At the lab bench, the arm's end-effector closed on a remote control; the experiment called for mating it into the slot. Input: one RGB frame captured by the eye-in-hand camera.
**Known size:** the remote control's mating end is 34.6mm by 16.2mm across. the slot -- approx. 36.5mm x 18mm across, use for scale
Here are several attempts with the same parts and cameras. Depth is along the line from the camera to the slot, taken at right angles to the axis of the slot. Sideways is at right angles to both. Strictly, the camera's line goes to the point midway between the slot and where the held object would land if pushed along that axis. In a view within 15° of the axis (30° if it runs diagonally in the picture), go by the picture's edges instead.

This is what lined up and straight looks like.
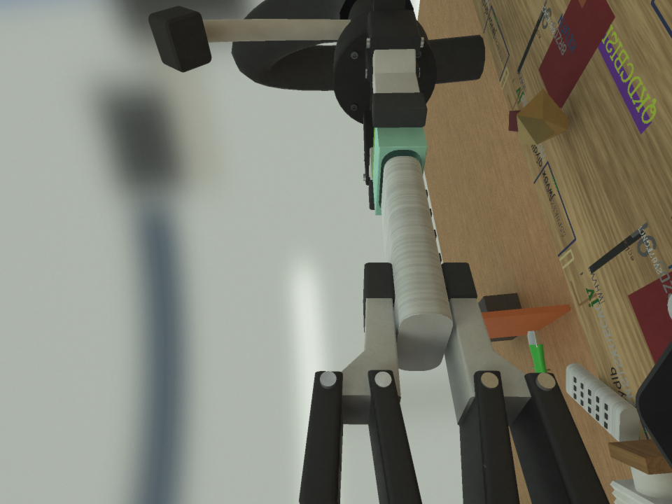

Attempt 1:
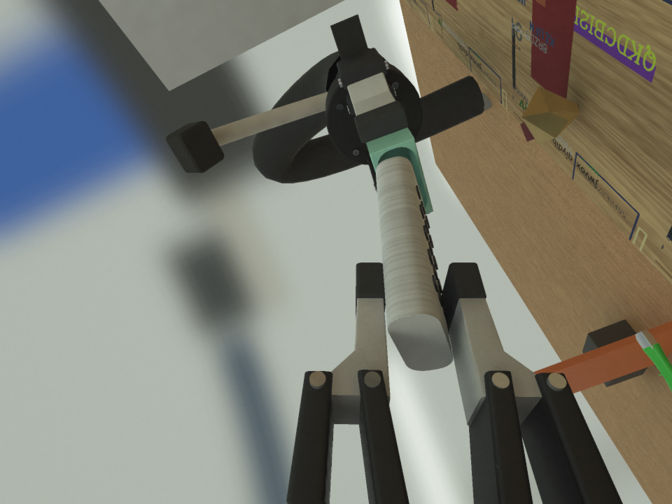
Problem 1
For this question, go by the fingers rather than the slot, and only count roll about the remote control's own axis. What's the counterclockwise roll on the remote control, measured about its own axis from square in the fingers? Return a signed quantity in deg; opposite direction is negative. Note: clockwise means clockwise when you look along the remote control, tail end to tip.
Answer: 19.8

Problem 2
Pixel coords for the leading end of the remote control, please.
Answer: x=400, y=188

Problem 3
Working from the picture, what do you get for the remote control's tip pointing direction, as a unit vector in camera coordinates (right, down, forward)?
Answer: [0.02, -0.72, 0.69]

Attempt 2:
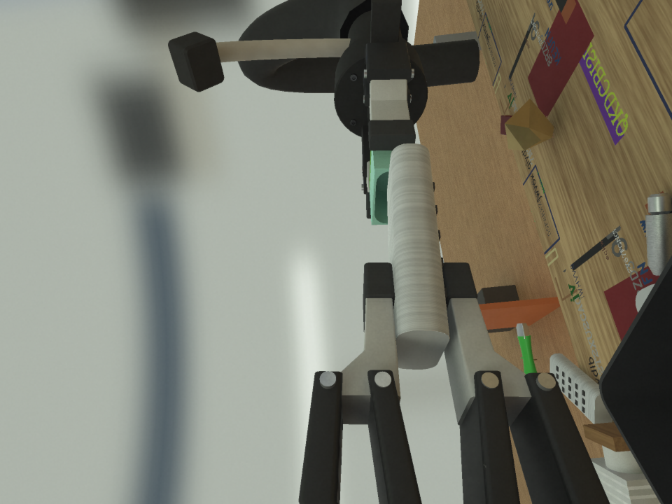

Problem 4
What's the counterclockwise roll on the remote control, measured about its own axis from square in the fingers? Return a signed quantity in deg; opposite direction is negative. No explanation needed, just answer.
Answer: 0.1

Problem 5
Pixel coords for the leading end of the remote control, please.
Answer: x=407, y=174

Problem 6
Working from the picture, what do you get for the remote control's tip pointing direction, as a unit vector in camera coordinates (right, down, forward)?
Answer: [0.05, -0.82, 0.56]

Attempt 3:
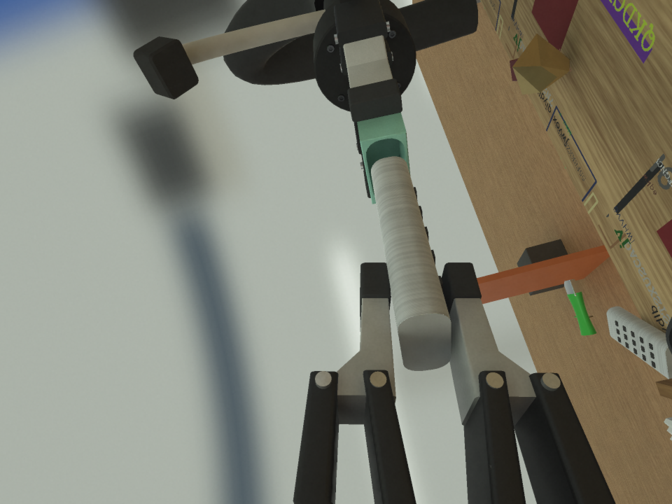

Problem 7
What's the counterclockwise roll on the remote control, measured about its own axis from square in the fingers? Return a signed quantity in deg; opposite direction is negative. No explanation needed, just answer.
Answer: 9.6

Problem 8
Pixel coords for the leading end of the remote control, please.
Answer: x=391, y=188

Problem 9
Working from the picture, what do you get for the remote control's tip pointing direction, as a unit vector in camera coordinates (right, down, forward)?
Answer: [-0.04, -0.72, 0.69]

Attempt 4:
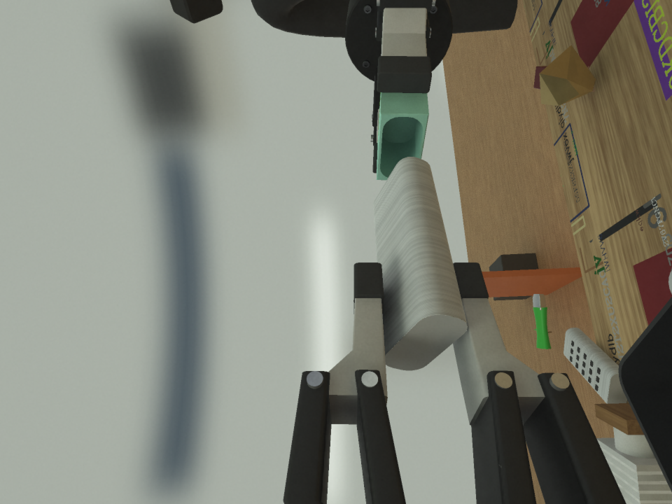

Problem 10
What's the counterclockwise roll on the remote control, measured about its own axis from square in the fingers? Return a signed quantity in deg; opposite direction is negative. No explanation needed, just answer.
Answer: -23.8

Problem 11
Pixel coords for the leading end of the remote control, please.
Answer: x=400, y=188

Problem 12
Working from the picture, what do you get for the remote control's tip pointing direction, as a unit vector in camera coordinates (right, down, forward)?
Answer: [0.02, -0.72, 0.69]

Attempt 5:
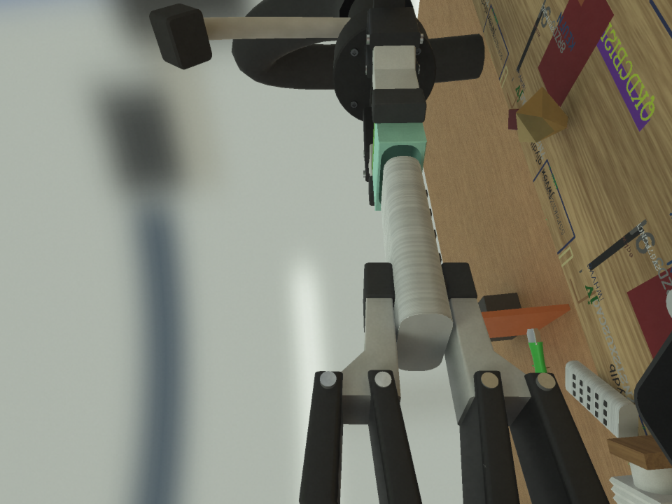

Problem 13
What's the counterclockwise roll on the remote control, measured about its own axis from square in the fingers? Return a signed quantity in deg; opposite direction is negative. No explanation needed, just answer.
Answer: 0.0

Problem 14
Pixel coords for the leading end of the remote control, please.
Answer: x=399, y=188

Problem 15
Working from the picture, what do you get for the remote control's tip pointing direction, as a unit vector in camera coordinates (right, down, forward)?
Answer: [0.02, -0.72, 0.69]

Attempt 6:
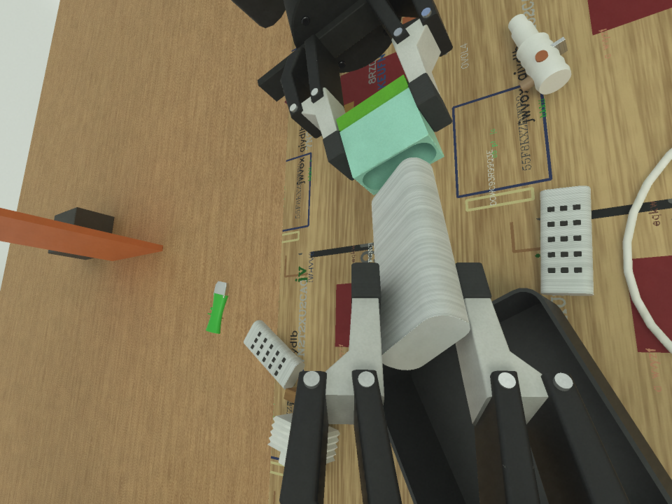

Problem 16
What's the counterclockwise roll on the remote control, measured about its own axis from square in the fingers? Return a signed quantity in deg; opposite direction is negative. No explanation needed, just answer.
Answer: -29.4

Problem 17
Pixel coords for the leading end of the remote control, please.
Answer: x=401, y=188

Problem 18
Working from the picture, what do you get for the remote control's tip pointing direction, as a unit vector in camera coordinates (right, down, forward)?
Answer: [0.02, -0.72, 0.69]

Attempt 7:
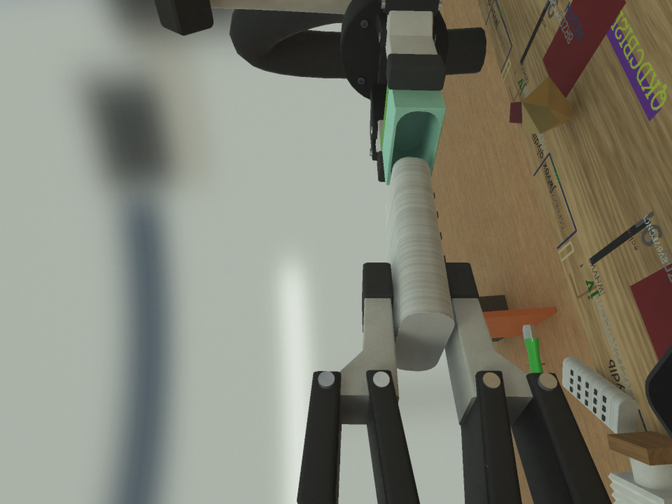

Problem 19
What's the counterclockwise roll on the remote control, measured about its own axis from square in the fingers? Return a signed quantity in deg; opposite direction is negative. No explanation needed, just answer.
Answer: -4.6

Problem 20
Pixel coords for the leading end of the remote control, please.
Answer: x=406, y=189

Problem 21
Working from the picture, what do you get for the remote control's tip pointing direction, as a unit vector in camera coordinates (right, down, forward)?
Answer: [0.07, -0.71, 0.70]
